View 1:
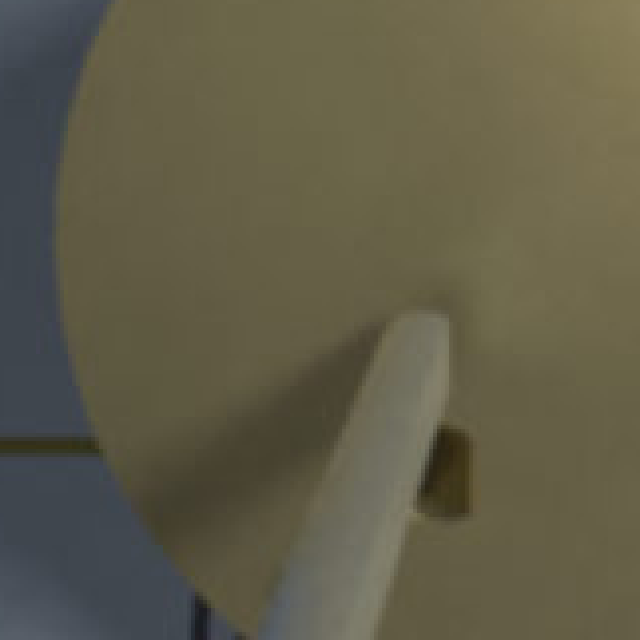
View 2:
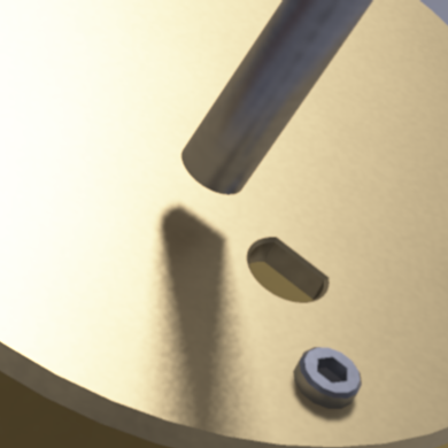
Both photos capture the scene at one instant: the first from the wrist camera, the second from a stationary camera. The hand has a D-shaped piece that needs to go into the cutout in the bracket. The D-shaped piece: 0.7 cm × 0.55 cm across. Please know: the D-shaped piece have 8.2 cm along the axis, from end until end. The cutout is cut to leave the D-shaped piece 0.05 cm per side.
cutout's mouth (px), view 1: (439, 474)
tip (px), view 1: (423, 352)
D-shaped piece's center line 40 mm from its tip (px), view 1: (339, 591)
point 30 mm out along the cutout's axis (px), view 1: (324, 628)
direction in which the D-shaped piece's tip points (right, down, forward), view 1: [-0.04, -0.20, 0.98]
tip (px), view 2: (211, 170)
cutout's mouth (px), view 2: (288, 269)
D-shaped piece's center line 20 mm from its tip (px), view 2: (314, 19)
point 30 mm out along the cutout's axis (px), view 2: (413, 46)
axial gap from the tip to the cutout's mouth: 4.2 mm
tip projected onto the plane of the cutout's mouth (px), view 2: (196, 200)
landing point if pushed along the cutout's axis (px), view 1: (437, 337)
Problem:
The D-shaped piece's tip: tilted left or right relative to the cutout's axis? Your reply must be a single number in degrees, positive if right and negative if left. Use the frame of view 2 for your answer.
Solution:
-6
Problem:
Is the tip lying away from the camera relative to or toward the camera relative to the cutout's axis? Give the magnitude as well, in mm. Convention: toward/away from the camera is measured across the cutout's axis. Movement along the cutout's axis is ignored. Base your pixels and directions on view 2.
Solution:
away, 2.7 mm
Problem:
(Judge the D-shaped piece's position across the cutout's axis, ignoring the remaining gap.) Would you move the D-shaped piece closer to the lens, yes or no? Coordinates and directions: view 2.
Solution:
Yes
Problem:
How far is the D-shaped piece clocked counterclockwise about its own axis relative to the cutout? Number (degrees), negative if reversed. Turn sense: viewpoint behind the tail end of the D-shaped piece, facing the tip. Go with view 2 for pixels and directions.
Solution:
0
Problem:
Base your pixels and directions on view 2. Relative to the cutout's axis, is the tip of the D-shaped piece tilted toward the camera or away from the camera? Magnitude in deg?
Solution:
toward, 7°
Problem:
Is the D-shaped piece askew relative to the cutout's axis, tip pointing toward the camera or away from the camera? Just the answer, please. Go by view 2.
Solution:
toward
